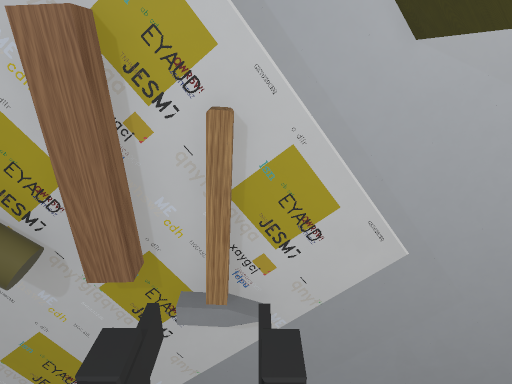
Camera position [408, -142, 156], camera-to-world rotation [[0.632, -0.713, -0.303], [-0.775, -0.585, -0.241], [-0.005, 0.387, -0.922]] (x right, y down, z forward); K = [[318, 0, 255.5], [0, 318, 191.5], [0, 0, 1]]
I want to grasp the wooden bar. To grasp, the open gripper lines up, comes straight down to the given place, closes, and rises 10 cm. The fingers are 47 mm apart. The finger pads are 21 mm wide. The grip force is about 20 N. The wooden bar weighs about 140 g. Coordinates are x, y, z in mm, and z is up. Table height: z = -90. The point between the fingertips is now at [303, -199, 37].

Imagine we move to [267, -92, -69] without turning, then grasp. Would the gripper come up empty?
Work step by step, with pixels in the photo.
Open fingertips: [54, 170] and [117, 171]
Their height above the table: 21 mm
Way in: clear.
The fingers overlap it by 7 mm from their tips.
Width at the pads: 39 mm
Once gripped, the pads press on it head-on.
Weight: about 140 g
Center of mass: [89, 161], 5 mm horizontally from the middle of where it's gripped
The pads can hold that.
Answer: No

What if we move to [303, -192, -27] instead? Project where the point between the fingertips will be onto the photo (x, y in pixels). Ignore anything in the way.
[215, 242]

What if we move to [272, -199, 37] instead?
[175, 353]

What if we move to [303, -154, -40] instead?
[173, 201]

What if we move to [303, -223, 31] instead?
[248, 332]

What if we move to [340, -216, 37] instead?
[287, 289]

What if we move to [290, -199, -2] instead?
[206, 284]

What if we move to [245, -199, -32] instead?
[176, 294]
